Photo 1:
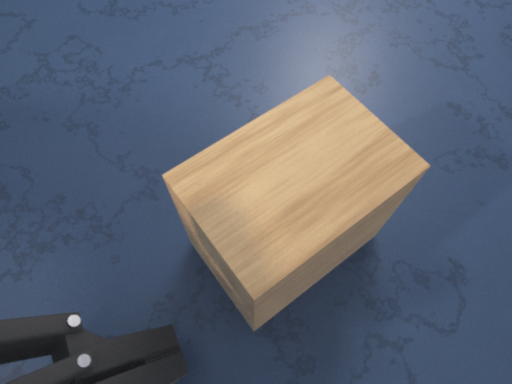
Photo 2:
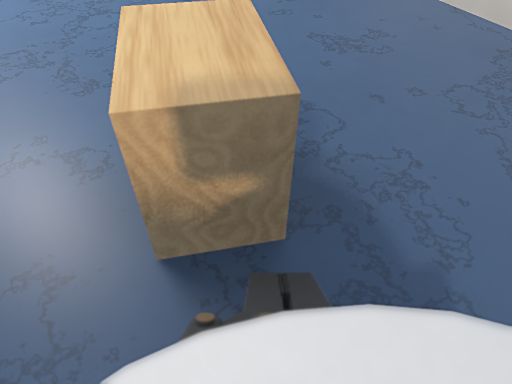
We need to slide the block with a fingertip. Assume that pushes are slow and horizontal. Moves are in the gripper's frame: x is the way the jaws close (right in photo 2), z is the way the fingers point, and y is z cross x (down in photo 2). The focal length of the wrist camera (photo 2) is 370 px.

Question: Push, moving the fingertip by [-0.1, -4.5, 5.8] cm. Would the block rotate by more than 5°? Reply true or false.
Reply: true
